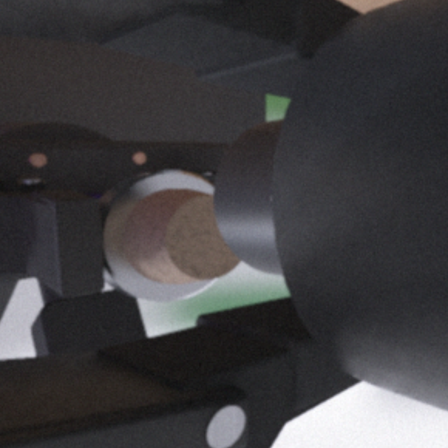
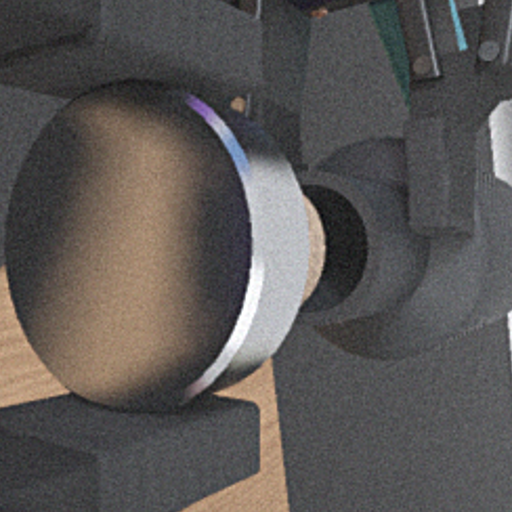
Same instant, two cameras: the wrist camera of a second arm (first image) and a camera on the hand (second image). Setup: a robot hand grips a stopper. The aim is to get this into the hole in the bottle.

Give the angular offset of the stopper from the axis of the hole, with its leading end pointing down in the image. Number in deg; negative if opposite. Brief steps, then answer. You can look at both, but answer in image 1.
Leading end at (210, 237)
30 mm back along its center line: (164, 235)
If it were straight, that would be at (165, 232)
The difference has a component of 2.7 px down in the image
At about 3.12 px/mm, that's 2.7 / 3.12 = 0.9 mm
Its tail end leans asin(0.9 / 30) = 2° that way, so its leading end points up in the image
Answer: -2
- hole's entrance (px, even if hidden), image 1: (289, 197)
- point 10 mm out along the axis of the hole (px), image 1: (265, 197)
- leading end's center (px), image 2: (260, 248)
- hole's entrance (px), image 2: (308, 248)
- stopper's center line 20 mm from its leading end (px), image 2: (188, 247)
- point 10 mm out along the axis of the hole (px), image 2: (286, 248)
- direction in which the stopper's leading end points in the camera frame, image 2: [0.46, 0.00, 0.89]
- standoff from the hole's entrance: 39.2 mm
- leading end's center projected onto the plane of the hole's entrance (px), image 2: (353, 248)
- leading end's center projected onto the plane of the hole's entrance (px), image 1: (292, 245)
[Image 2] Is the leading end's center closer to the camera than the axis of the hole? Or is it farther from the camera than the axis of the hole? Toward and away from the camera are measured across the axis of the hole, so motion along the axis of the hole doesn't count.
closer
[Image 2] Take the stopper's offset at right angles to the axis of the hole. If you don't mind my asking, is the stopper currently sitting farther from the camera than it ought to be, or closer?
closer
